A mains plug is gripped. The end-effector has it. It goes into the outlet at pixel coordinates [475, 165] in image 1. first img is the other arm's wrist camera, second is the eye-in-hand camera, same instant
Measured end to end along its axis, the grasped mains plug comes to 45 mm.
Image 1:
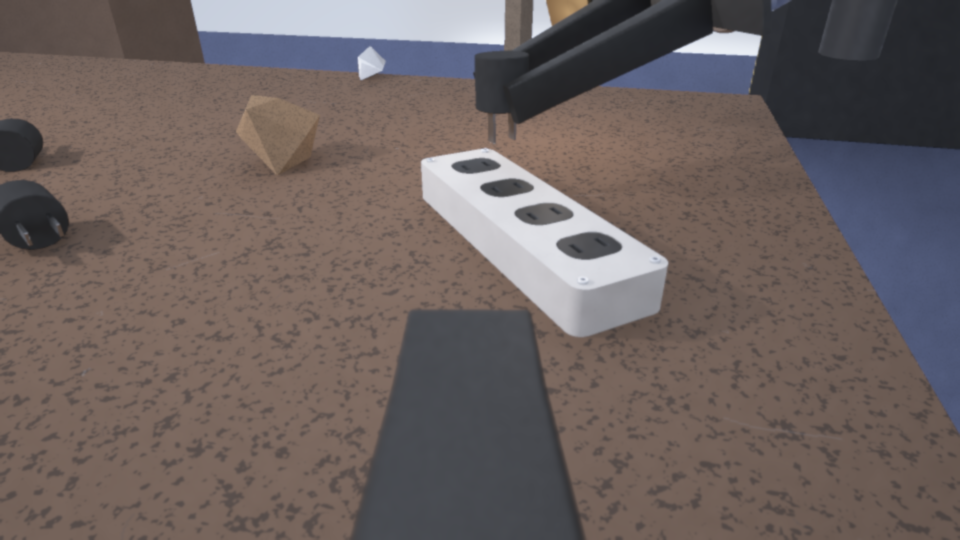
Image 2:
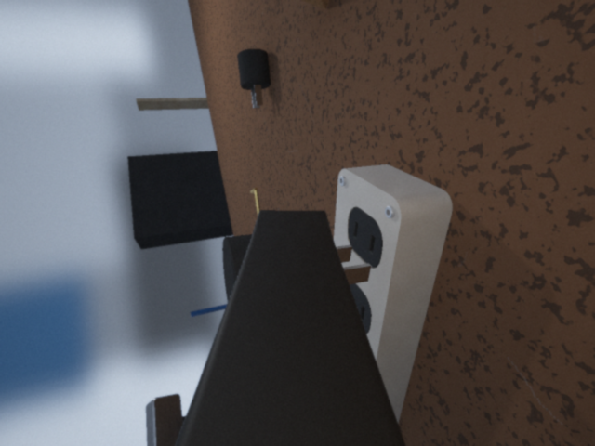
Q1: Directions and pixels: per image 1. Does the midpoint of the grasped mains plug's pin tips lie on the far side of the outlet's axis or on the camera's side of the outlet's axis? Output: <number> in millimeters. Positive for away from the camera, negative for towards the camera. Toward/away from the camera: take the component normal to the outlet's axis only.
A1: +8.2
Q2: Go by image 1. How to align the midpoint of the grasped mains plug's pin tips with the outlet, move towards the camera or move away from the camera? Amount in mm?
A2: towards, 8.2 mm
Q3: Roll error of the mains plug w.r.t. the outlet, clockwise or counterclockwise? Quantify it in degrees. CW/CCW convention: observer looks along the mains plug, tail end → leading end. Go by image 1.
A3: 0°
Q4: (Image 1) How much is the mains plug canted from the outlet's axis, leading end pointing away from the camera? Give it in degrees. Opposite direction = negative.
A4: -2
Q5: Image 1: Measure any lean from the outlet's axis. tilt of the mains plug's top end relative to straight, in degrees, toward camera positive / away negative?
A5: -2°
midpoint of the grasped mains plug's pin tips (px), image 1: (502, 140)
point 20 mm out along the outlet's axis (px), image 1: (475, 129)
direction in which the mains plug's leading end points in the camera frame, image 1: [0.02, 0.88, 0.47]
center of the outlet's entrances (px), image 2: (363, 236)
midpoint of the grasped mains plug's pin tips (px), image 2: (359, 262)
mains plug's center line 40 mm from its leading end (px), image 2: (246, 280)
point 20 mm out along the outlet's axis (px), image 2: (318, 244)
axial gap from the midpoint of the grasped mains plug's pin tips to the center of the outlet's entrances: 11.3 mm
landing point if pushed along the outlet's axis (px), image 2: (387, 256)
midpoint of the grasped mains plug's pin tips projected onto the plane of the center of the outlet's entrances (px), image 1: (501, 160)
